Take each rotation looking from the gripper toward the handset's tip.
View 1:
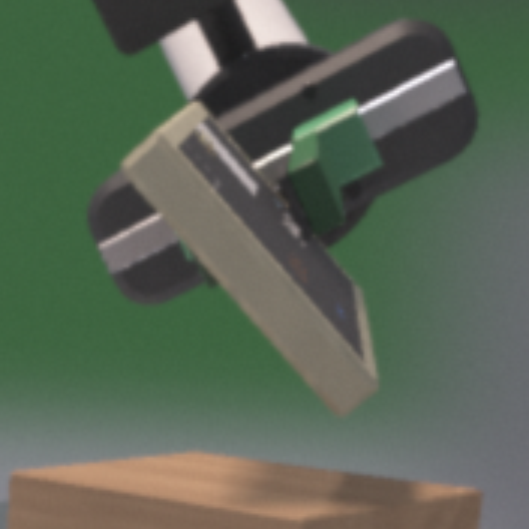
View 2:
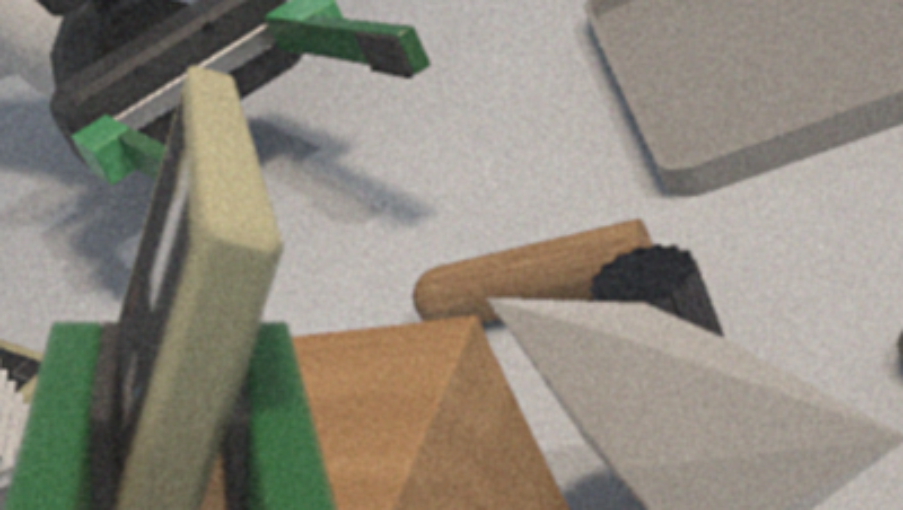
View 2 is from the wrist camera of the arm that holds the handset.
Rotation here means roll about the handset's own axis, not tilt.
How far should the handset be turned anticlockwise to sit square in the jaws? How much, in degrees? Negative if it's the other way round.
15
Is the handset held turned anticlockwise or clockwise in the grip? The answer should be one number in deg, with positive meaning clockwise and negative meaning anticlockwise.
15
